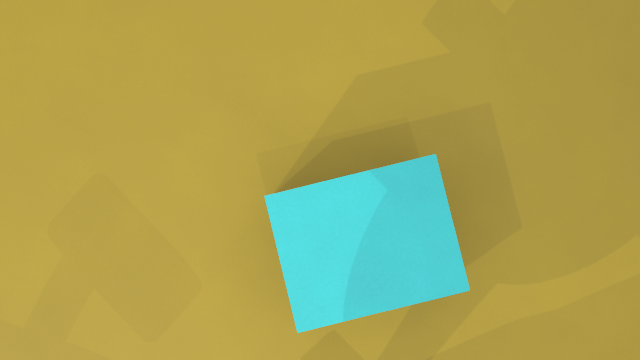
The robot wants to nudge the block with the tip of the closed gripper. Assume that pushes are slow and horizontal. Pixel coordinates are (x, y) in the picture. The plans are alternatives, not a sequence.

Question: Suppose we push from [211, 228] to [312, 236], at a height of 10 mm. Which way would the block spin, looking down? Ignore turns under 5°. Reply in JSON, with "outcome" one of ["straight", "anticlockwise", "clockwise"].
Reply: {"outcome": "straight"}

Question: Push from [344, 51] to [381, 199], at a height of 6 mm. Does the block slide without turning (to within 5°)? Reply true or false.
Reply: false

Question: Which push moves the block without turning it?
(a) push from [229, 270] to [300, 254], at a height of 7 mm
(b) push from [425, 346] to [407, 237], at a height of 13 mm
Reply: (a)
